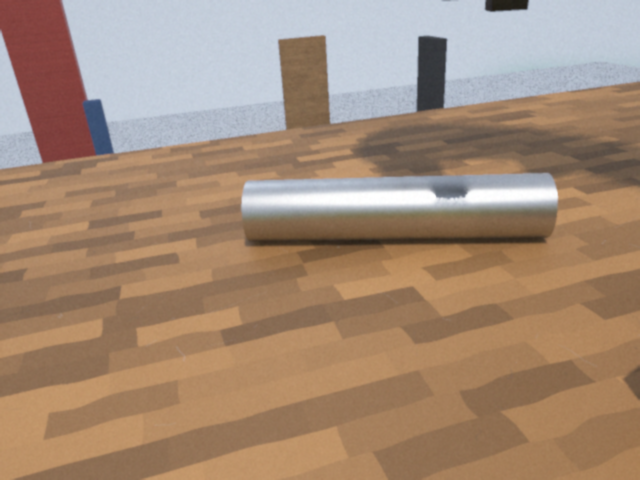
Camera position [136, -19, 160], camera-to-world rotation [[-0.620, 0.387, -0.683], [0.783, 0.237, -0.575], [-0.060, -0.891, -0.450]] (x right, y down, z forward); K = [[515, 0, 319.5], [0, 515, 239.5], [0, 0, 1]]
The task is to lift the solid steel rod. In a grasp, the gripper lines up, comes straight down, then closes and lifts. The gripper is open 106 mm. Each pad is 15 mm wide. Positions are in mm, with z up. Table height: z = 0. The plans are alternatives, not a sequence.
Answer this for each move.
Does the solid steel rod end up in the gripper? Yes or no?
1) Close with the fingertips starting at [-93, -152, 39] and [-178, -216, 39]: No
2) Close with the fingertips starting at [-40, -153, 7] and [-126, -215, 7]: No
